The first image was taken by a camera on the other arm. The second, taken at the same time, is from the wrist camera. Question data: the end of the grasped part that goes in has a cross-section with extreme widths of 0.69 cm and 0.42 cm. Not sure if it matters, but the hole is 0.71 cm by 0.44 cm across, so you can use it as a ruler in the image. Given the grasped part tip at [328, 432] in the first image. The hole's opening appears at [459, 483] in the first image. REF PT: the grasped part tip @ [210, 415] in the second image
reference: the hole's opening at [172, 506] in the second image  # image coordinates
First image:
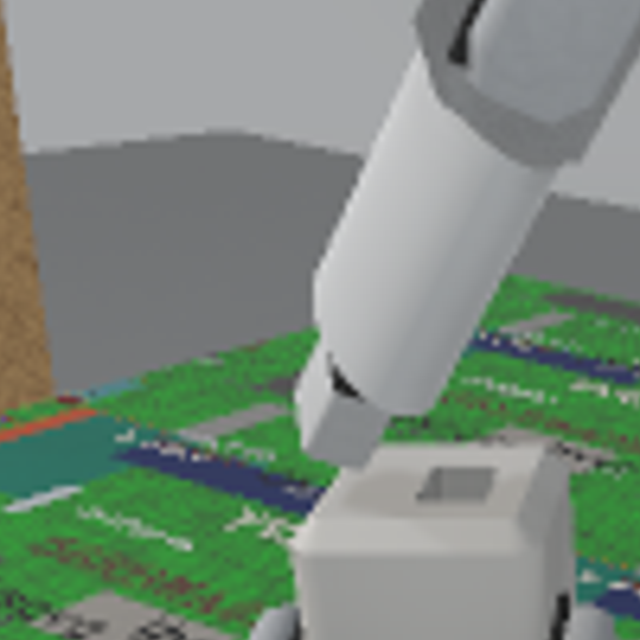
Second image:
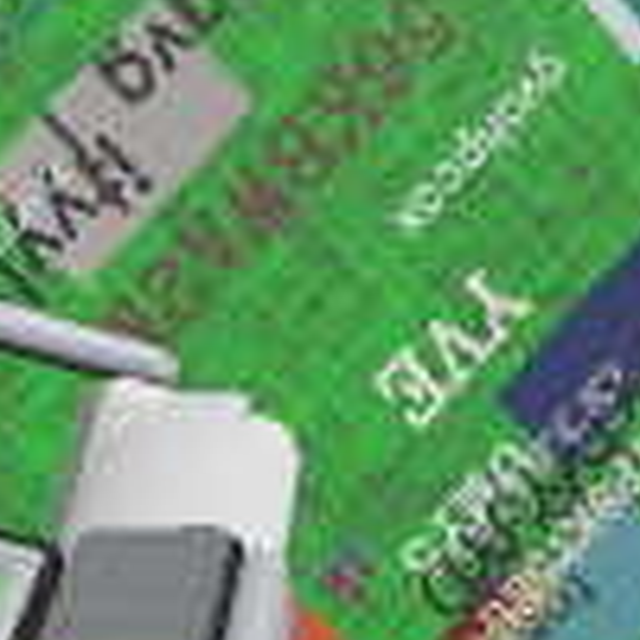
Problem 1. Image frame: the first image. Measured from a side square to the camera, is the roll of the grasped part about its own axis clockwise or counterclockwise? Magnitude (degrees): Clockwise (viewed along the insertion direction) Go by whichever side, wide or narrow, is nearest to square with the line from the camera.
Unclear from this view: somewhere between 3.0 degrees counterclockwise and 30.0 degrees counterclockwise. A closer look or another angle would help.
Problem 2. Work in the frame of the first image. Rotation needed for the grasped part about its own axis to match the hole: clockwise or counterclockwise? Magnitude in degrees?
22.4 degrees clockwise
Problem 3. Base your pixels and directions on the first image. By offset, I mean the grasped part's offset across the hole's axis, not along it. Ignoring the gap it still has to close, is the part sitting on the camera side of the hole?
No
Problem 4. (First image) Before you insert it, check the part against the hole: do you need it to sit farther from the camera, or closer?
Closer
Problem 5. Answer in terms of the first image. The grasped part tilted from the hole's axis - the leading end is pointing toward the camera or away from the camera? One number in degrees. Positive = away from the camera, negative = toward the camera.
19.5
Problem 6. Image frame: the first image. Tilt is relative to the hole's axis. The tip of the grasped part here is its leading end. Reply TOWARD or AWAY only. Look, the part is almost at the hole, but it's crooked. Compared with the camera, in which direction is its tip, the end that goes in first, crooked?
AWAY
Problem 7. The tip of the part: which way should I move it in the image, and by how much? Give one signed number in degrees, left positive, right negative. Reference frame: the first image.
-27.8°
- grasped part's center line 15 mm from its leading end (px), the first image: [421, 243]
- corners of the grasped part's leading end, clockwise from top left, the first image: [292, 390], [353, 408], [365, 474], [302, 457]
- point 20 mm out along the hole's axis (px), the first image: [427, 164]
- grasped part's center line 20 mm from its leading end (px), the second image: [174, 539]
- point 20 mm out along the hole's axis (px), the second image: [220, 520]
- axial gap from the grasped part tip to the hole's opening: 3.3 mm
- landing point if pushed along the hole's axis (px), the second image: [202, 415]
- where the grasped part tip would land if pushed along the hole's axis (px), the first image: [335, 480]
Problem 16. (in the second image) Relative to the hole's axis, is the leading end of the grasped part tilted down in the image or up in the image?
up
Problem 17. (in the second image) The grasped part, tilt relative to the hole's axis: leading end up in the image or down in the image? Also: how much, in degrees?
27.3 degrees up
